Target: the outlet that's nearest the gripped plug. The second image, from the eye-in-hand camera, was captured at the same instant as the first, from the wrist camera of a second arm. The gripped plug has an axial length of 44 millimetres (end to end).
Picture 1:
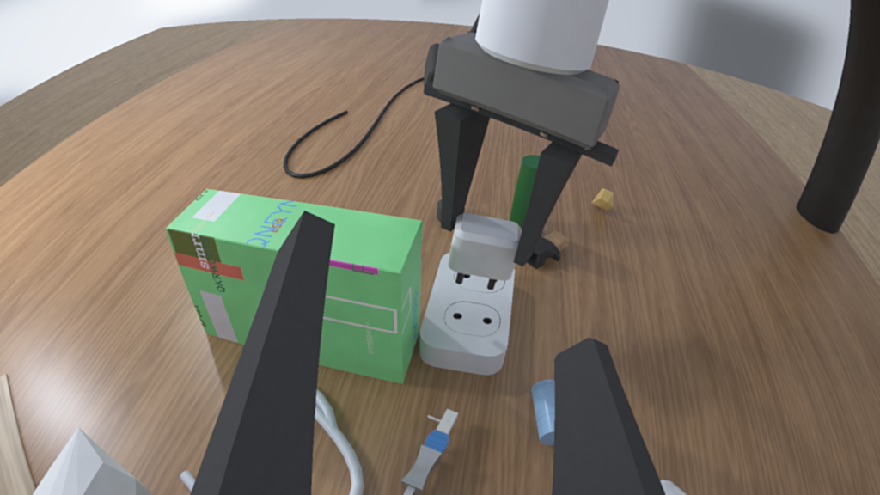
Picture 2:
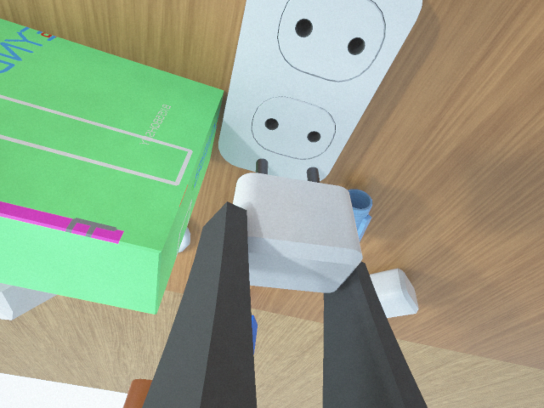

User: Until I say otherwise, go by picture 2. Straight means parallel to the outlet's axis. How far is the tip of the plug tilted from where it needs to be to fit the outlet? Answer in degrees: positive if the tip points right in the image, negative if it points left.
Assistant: -5°
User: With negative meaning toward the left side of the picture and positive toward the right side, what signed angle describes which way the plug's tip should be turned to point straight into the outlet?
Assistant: +5°
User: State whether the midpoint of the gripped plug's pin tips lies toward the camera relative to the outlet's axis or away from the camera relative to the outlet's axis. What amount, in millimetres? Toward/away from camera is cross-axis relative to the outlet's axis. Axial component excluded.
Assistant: 2 mm toward
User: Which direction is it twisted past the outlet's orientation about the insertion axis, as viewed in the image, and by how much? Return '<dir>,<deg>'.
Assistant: counterclockwise,3
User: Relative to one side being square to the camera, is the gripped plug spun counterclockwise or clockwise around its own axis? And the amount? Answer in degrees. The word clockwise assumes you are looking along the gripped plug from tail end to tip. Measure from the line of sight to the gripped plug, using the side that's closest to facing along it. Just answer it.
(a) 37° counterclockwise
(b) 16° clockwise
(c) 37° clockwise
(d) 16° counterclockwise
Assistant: b
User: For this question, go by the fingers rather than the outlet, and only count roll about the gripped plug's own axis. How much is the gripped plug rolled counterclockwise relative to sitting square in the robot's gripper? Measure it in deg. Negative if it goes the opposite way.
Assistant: 24
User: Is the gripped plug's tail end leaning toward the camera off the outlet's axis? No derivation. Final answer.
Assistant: no
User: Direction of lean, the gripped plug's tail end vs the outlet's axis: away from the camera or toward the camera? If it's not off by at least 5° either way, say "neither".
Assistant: neither
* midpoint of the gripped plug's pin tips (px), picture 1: (474, 285)
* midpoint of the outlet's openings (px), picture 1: (472, 318)
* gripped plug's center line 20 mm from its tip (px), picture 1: (481, 260)
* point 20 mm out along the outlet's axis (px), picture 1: (475, 295)
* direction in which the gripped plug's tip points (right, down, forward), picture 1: [-0.14, 0.76, 0.63]
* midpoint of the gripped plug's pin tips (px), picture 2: (287, 166)
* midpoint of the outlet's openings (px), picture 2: (293, 130)
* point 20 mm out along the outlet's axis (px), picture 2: (290, 160)
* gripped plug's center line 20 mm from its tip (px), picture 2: (289, 208)
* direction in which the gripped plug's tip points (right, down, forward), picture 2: [0.00, -0.76, 0.65]
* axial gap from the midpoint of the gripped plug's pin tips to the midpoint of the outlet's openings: 26 mm
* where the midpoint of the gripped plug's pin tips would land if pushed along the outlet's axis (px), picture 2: (291, 125)
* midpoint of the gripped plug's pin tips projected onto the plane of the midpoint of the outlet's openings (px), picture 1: (470, 315)
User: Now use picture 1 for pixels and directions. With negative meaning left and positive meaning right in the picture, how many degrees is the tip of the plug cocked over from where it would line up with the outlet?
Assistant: -5°
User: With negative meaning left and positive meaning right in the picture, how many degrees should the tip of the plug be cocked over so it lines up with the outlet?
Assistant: 5°
